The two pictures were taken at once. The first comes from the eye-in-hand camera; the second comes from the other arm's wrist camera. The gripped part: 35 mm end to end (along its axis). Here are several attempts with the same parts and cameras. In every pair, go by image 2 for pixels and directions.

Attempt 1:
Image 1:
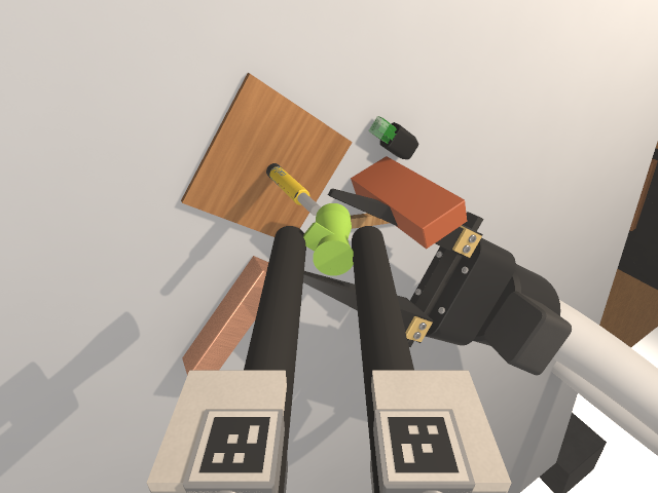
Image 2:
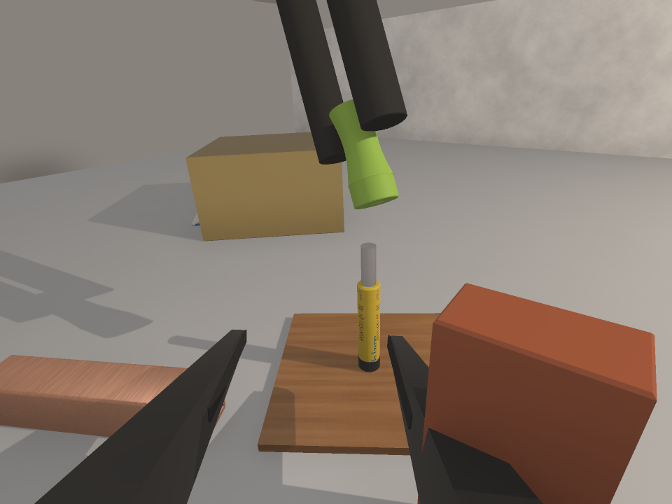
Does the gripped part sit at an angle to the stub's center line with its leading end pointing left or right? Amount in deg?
right, 15°

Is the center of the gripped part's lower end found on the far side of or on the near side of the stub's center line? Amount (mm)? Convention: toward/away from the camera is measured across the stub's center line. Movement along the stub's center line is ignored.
far side, 1.4 mm

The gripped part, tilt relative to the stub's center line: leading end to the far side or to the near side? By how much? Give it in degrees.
near side, 25°

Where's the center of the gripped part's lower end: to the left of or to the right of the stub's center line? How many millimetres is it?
right, 3.0 mm
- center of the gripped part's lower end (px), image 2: (376, 203)
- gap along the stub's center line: 16.3 mm

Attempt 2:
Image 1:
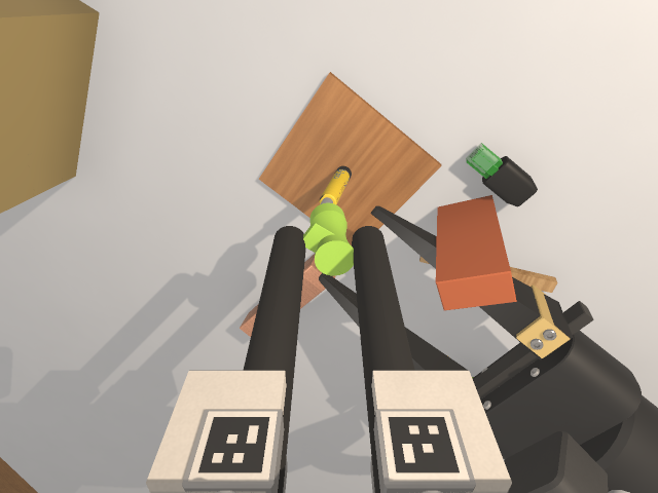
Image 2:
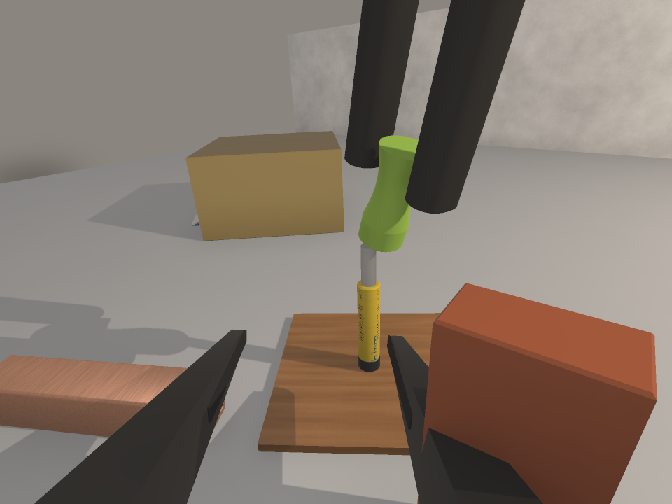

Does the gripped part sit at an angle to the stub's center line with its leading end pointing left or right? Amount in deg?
left, 12°

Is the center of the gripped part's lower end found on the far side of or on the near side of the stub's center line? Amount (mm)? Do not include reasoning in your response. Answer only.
near side, 2.7 mm

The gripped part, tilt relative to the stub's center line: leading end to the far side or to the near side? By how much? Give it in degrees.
far side, 15°

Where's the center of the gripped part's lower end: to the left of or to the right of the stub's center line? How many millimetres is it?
right, 4.5 mm
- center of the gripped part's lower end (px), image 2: (380, 237)
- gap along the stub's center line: 4.4 mm

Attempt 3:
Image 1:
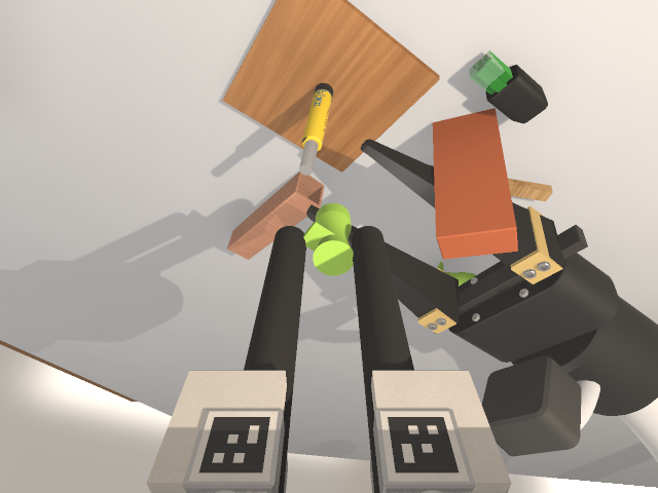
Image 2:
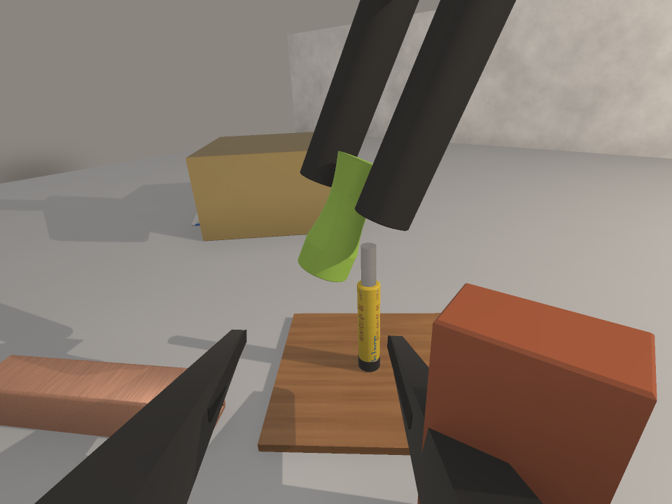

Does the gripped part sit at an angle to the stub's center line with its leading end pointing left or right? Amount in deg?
left, 24°

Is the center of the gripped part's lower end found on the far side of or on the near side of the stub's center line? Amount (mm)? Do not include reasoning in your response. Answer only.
near side, 24.6 mm

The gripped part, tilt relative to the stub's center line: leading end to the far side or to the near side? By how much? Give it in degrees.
near side, 7°

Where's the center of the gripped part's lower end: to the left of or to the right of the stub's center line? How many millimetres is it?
left, 16.1 mm
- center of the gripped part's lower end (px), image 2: (322, 269)
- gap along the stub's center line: 3.5 mm

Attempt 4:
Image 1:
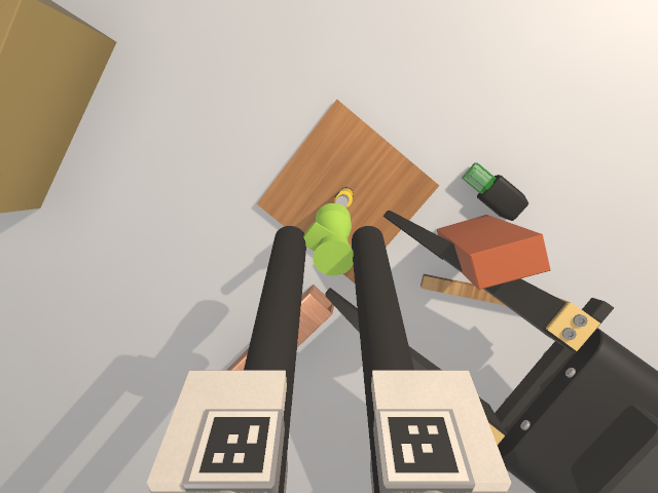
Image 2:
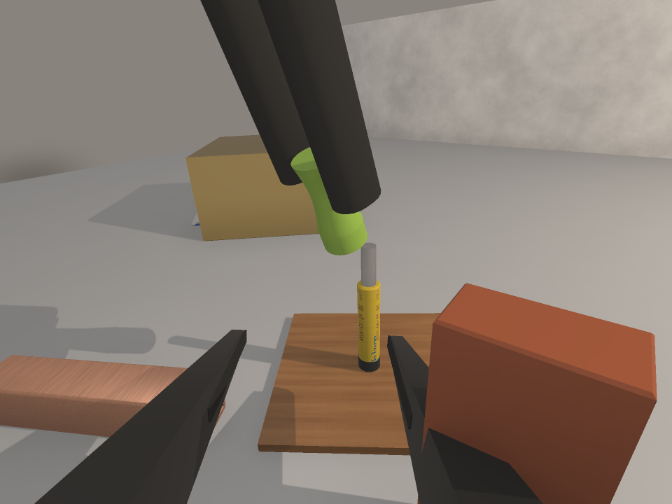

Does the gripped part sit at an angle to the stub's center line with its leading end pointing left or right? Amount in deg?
right, 13°

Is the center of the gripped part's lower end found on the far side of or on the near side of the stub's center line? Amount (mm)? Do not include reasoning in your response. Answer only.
near side, 1.5 mm

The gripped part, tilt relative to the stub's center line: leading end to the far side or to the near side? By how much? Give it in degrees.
far side, 16°

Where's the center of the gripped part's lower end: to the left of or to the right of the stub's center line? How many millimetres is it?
left, 8.4 mm
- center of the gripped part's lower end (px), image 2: (345, 240)
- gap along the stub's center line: 3.0 mm

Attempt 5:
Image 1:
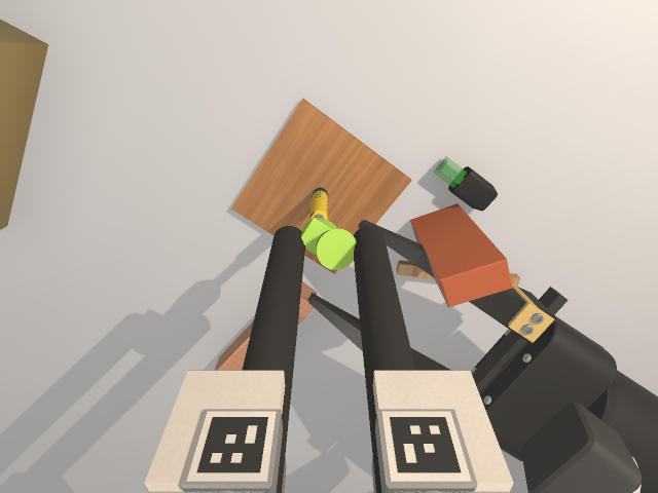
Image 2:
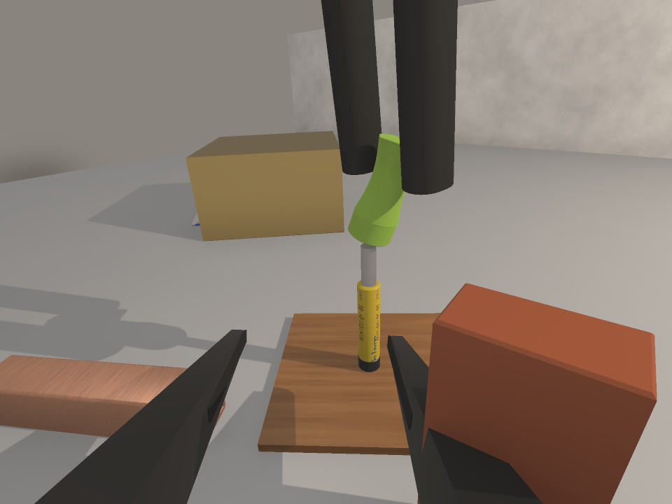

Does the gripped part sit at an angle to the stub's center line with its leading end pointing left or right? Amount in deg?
left, 19°

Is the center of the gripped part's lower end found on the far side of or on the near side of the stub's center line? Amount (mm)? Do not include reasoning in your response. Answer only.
far side, 0.1 mm

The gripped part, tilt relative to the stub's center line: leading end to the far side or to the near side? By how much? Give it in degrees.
far side, 4°

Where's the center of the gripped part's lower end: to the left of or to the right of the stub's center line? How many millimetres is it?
right, 0.2 mm
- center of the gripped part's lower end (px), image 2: (368, 234)
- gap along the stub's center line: 4.4 mm

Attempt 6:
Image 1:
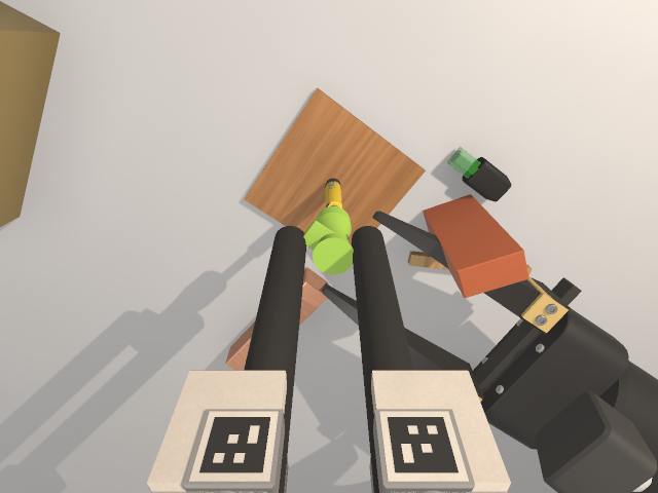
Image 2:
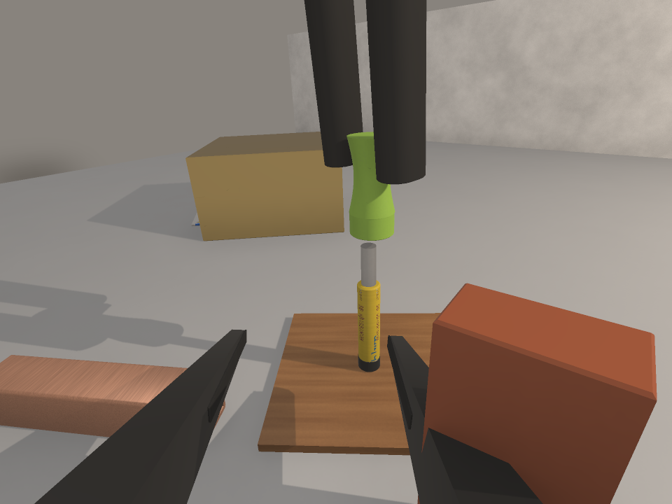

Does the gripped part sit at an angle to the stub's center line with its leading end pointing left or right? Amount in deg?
0°

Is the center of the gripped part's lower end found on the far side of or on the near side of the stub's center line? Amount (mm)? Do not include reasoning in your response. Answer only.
far side, 1.9 mm

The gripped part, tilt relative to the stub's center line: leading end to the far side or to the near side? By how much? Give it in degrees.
0°

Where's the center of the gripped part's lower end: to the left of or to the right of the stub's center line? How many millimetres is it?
right, 1.3 mm
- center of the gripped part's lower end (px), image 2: (371, 232)
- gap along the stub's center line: 4.7 mm
